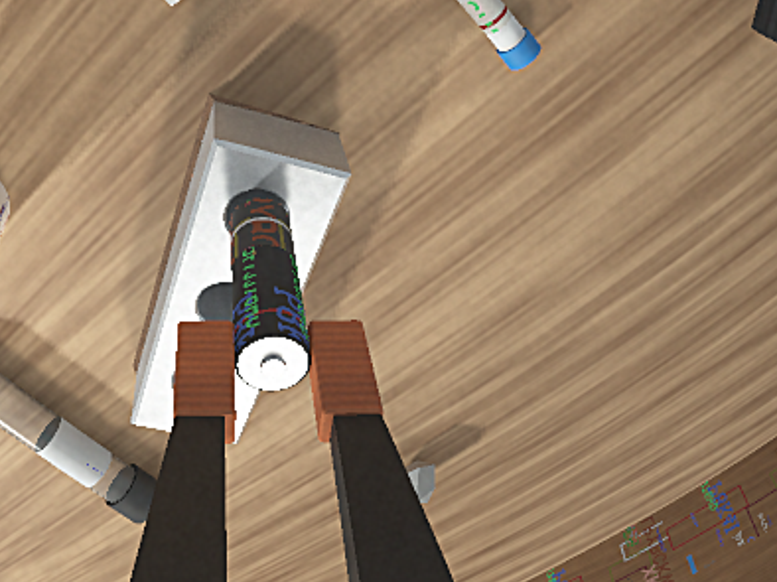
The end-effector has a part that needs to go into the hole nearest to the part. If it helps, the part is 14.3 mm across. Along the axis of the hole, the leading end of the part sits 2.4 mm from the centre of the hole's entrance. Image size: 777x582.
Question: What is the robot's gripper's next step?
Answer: Move the part 0.7 mm left. Then guide it straight in.
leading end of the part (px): (259, 223)
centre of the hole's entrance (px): (256, 217)
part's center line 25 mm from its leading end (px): (265, 285)
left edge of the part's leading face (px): (229, 226)
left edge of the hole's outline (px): (226, 219)
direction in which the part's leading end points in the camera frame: [0.00, -0.59, 0.81]
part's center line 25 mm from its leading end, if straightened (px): (265, 285)
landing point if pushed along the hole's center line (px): (259, 218)
